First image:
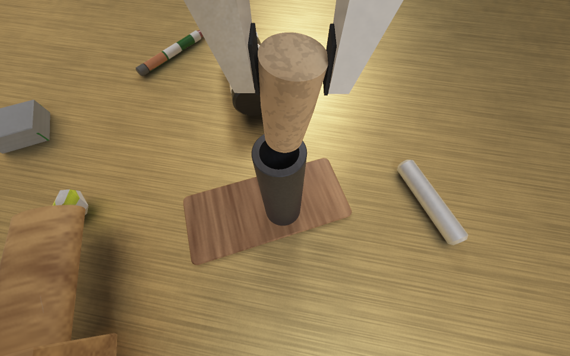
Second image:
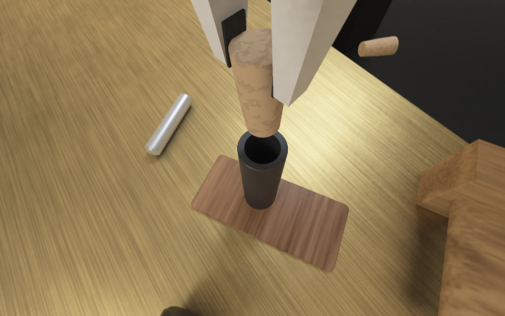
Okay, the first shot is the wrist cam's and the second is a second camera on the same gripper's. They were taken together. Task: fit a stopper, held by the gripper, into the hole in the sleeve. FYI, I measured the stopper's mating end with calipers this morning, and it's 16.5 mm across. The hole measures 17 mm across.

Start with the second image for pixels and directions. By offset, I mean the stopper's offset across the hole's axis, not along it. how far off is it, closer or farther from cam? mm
farther, 3 mm

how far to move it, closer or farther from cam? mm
closer, 3 mm

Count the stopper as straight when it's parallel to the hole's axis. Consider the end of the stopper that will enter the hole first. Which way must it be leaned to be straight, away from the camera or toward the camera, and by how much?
Away from the camera, 4°

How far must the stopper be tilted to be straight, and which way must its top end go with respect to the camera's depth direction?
4 degrees, top end toward the camera

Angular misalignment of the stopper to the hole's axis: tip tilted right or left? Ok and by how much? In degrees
4° right
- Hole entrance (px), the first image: (279,151)
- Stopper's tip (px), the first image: (283,136)
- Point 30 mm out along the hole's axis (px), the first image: (275,99)
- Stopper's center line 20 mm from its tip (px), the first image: (288,96)
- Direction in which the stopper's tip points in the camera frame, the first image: [-0.09, 0.44, 0.90]
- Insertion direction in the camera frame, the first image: [0.00, 0.45, 0.89]
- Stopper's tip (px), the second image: (263,123)
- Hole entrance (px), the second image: (262,147)
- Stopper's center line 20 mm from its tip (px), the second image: (261,84)
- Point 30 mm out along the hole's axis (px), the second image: (264,103)
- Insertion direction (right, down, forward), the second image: [0.00, 0.45, 0.89]
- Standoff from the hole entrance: 14 mm
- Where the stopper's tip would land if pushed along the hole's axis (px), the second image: (262,141)
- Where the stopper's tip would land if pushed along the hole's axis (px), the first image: (284,156)

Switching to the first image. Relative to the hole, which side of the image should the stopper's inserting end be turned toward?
Right

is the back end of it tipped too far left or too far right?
right
